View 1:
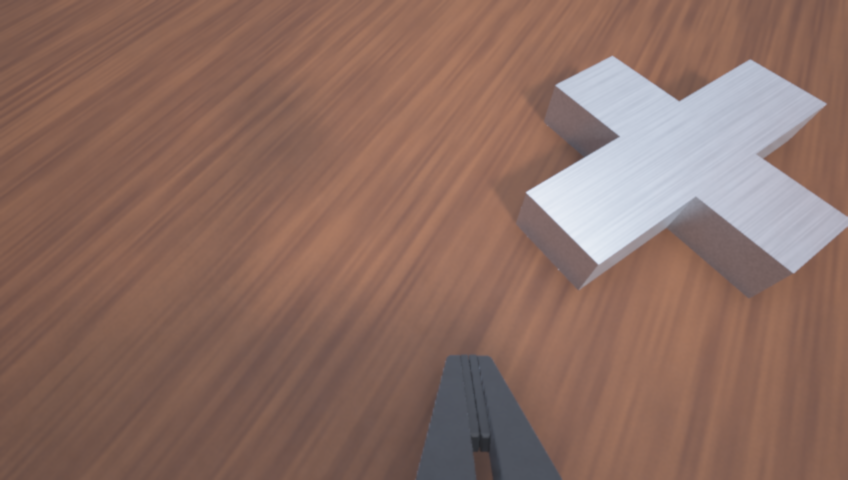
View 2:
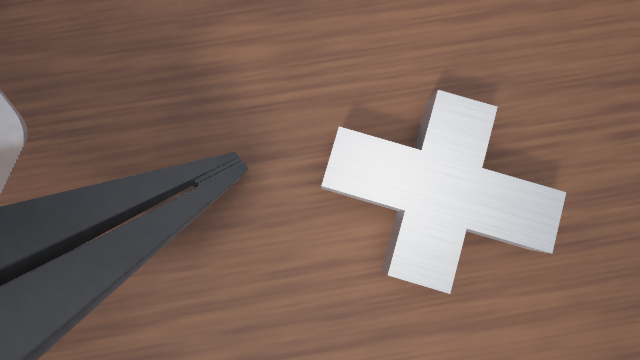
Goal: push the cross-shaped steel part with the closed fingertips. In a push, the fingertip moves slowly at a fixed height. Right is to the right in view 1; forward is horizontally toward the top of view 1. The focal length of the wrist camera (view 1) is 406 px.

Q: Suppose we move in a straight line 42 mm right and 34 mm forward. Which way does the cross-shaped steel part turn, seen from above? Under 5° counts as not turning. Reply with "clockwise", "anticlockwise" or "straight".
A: straight
